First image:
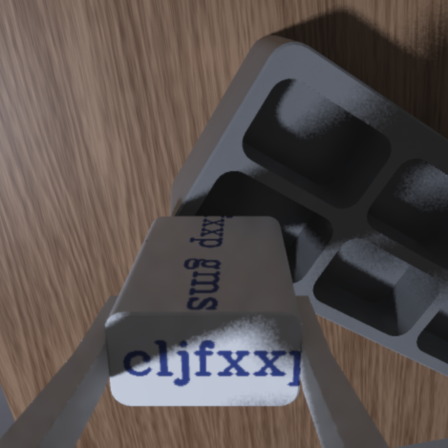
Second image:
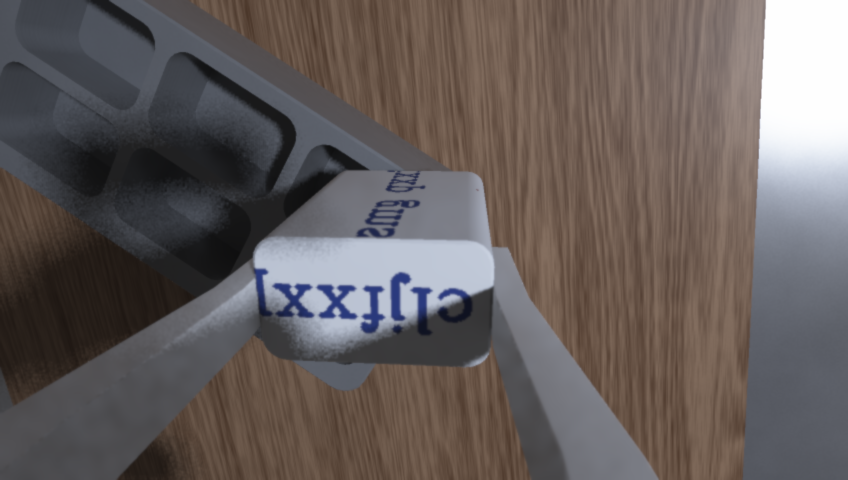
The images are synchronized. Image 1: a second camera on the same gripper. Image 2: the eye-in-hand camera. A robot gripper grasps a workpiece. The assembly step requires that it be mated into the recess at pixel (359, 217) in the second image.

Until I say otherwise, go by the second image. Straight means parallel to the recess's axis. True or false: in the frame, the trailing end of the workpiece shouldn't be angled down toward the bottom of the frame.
True
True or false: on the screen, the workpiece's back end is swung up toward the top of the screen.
False
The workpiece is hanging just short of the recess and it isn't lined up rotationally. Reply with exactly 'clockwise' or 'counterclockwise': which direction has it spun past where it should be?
counterclockwise
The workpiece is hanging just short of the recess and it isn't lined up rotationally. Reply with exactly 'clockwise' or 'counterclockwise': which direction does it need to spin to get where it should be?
clockwise
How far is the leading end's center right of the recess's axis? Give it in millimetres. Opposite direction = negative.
20.6
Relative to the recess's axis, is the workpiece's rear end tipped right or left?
Right
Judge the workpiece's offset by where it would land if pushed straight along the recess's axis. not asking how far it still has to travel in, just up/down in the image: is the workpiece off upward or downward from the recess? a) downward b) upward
b
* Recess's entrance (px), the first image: [263, 230]
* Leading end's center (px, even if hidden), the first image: [216, 250]
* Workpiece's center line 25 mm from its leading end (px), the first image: [213, 278]
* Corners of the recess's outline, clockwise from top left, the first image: [226, 163], [340, 226], [295, 289], [182, 235]
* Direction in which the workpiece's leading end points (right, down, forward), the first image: [0.00, -0.34, 0.94]
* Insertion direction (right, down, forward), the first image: [-0.12, -0.38, 0.92]
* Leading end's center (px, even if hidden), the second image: [408, 212]
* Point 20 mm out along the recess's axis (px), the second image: [341, 231]
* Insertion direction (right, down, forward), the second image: [0.20, -0.25, 0.95]
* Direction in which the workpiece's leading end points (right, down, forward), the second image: [0.08, -0.31, 0.95]
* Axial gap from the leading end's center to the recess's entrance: 7.1 mm
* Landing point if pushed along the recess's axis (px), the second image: [412, 208]
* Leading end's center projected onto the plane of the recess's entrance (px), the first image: [214, 242]
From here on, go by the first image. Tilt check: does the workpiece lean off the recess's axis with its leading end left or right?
Right
